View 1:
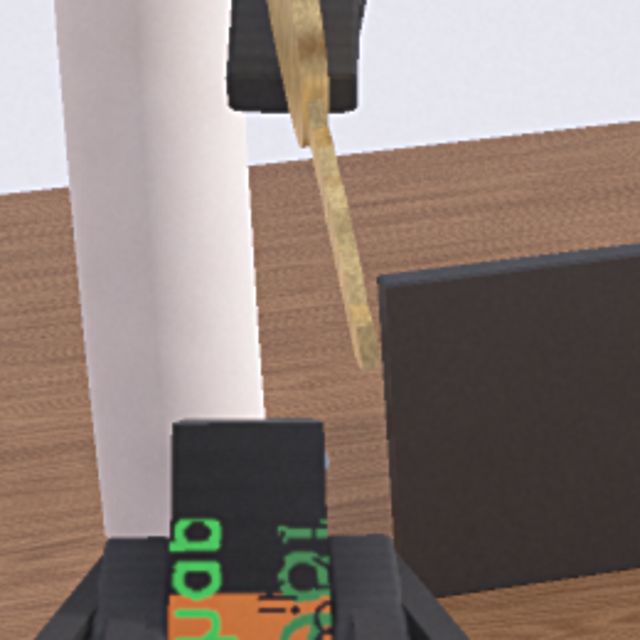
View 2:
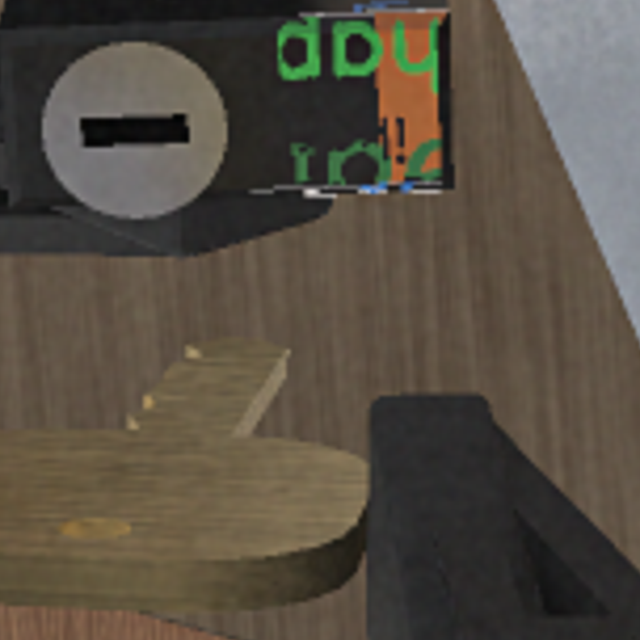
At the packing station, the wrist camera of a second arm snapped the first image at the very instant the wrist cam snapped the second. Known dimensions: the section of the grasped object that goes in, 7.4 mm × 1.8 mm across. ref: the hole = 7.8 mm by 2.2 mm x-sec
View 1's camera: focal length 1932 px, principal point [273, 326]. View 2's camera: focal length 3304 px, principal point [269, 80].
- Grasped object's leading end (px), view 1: [370, 365]
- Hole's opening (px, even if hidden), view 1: [258, 463]
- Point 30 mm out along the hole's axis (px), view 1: [255, 205]
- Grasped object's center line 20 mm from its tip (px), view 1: [332, 194]
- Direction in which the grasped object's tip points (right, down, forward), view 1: [0.18, 0.90, -0.41]
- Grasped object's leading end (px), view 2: [240, 350]
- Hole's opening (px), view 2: [134, 130]
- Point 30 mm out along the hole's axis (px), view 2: [117, 272]
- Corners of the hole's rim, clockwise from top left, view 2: [80, 118], [187, 113], [189, 143], [81, 147]
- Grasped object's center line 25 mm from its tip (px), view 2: [179, 435]
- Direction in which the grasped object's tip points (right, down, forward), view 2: [0.14, -0.13, 0.98]
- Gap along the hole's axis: 15.1 mm
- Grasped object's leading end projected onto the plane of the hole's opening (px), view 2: [241, 275]
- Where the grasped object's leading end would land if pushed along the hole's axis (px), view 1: [376, 497]

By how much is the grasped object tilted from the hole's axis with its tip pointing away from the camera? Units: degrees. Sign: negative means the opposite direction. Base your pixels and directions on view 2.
9

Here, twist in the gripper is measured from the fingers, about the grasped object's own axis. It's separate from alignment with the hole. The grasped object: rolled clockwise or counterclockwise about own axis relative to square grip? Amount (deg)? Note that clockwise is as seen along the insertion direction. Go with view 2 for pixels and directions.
1 deg clockwise

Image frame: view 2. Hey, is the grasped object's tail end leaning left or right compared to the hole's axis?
Left

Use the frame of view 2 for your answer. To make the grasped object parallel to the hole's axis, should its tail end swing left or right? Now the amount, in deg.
9 deg right

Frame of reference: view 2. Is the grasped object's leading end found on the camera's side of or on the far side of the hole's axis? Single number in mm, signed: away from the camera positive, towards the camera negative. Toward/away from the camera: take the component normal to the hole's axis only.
10.6

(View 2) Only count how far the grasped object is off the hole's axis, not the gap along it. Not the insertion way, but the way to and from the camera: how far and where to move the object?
10.6 mm closer to the camera

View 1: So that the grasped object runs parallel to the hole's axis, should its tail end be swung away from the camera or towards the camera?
Away
